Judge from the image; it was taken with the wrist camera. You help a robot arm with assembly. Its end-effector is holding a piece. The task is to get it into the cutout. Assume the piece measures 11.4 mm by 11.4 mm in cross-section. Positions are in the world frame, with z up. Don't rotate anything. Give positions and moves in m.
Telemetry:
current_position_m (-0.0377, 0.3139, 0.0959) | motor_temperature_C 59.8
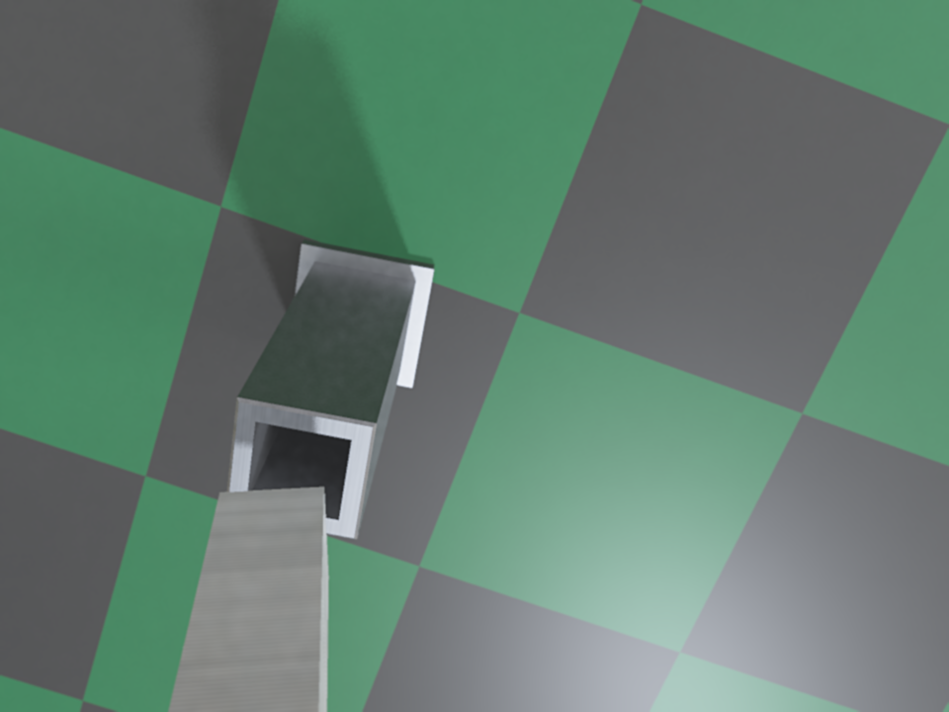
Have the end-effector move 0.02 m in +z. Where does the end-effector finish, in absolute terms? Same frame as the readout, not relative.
(-0.0377, 0.3139, 0.1159)
